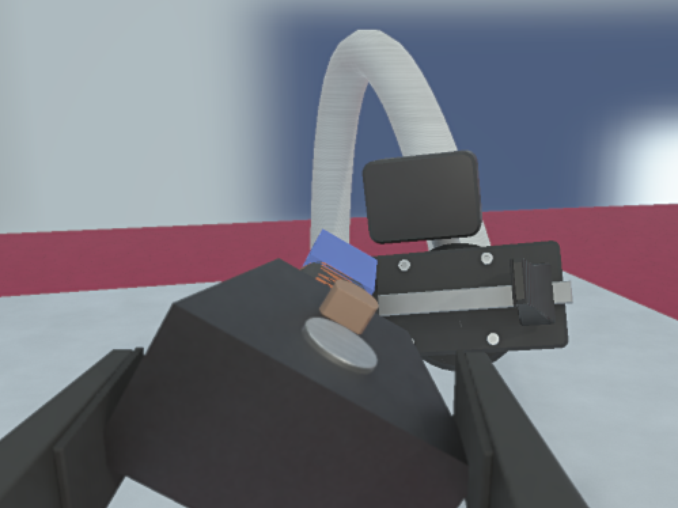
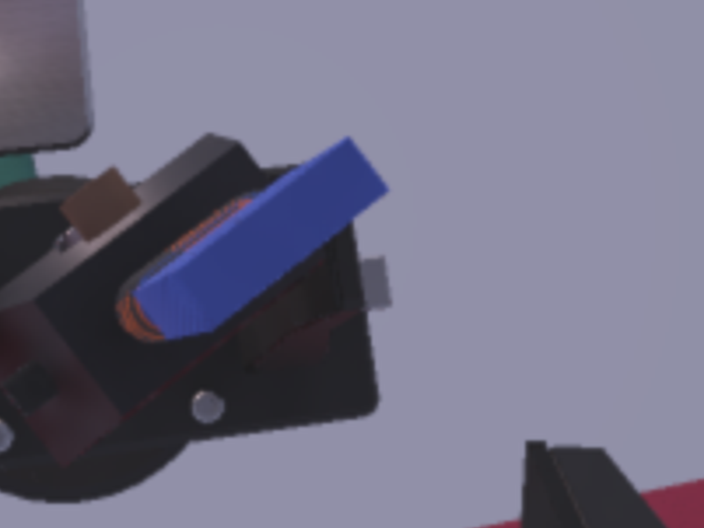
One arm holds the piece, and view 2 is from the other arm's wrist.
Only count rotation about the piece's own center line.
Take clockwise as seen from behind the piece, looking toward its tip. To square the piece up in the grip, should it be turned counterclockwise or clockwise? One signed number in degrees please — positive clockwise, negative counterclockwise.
-30
